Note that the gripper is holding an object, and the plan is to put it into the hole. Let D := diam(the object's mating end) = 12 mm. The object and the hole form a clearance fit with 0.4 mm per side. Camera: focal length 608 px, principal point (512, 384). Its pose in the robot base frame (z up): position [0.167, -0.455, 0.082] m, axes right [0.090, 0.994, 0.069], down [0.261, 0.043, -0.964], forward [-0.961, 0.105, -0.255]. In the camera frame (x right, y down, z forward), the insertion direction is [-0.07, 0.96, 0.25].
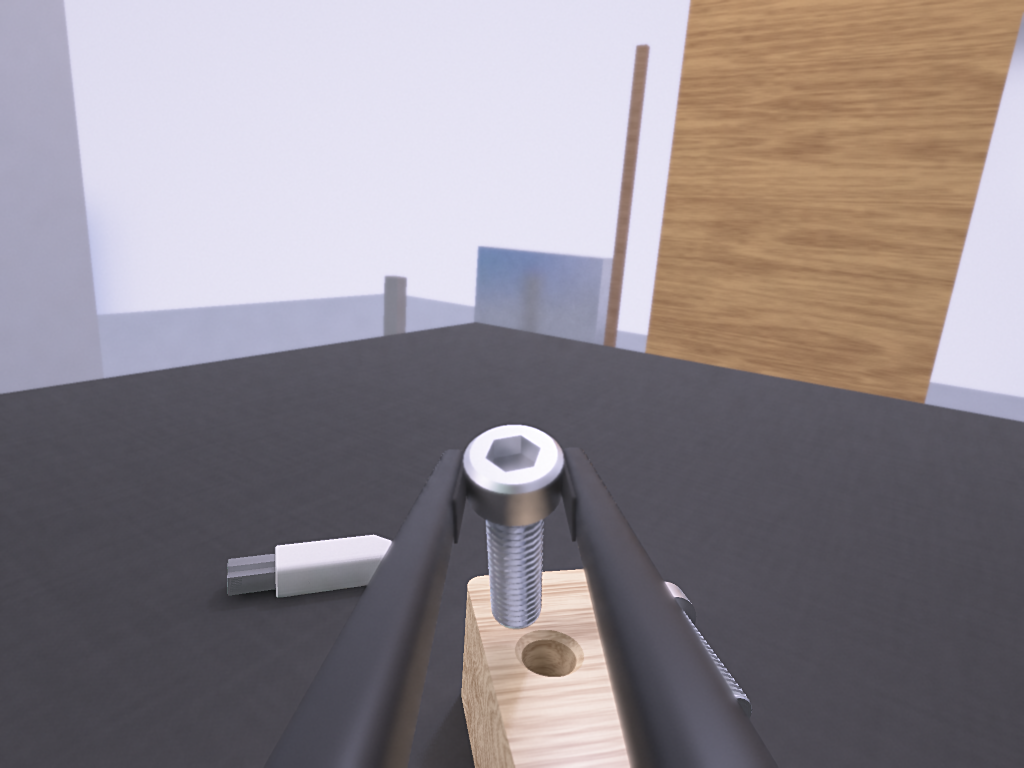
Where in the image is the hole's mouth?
(549, 652)
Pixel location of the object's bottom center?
(516, 607)
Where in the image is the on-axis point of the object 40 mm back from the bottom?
(513, 482)
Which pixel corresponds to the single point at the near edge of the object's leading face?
(514, 630)
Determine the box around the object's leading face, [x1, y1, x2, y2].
[491, 586, 541, 630]
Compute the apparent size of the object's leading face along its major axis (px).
50 px
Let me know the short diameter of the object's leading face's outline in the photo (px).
44 px
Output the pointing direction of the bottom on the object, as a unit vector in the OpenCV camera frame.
[0.02, 0.81, 0.58]
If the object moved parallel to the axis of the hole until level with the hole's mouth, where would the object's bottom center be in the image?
(513, 639)
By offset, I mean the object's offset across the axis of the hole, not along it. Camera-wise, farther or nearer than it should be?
Farther
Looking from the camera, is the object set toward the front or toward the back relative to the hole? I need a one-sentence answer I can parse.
It is set toward the back.
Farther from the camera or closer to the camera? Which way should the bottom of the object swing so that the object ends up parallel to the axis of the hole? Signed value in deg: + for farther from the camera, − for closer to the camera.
-21
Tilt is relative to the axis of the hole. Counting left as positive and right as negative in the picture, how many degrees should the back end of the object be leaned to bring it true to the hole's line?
-3°
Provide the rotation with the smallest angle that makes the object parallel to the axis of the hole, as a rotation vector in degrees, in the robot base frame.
[-7, -20, 0]
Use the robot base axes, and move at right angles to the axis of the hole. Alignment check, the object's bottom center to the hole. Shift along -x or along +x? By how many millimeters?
+x, 4.4 mm
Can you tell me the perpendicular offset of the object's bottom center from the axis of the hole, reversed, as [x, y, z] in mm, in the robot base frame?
[4.4, 7.8, 0.0]
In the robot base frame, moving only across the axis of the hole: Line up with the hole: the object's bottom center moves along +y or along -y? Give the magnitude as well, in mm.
+y, 7.8 mm
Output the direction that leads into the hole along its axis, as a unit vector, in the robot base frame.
[0.00, 0.00, -1.00]
